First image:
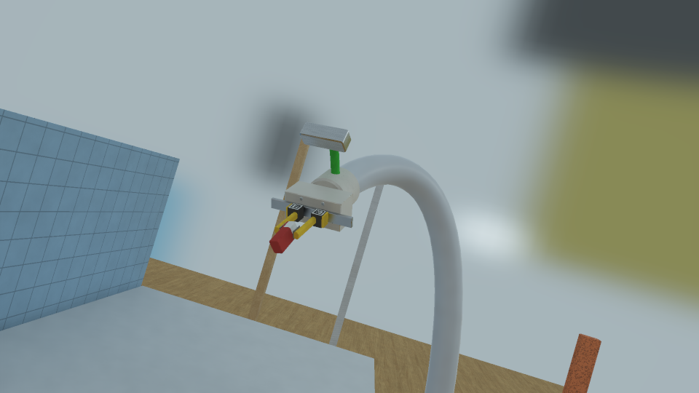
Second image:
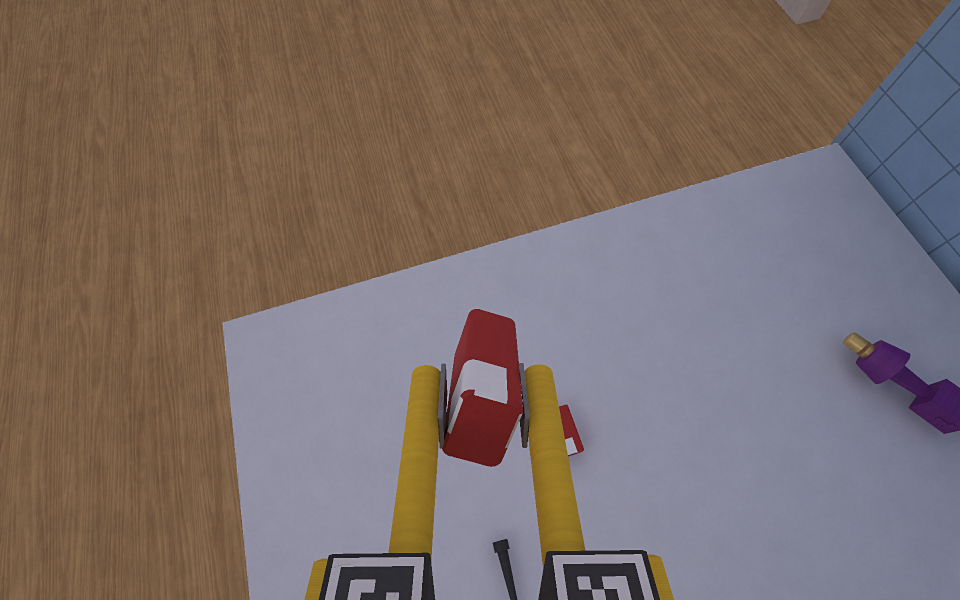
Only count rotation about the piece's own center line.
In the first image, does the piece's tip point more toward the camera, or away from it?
toward
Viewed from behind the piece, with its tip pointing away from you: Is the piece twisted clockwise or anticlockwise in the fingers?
clockwise
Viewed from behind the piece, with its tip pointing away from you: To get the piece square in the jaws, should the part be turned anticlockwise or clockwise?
anticlockwise
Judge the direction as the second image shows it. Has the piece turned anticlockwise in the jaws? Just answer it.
no
